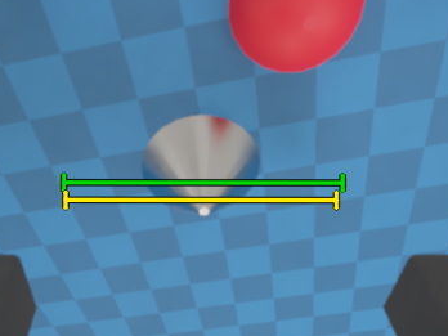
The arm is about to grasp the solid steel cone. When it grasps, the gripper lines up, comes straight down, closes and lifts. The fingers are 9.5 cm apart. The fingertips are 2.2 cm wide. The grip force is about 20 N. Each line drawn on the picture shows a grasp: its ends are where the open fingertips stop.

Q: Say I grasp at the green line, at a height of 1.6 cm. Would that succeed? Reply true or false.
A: false
